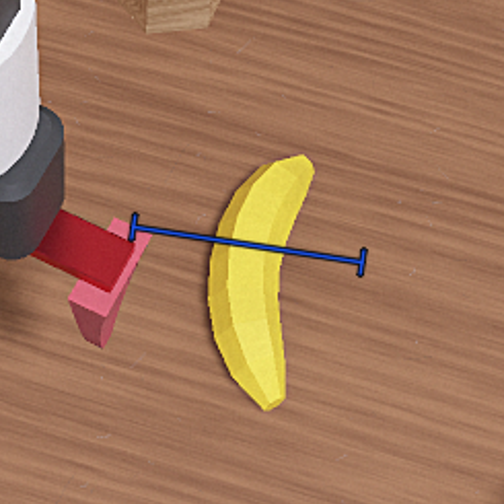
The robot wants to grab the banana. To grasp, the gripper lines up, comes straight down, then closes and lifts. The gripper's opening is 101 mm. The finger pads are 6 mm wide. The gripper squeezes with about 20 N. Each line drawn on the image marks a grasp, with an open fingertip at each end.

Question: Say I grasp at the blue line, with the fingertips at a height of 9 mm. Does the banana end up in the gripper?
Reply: Yes.
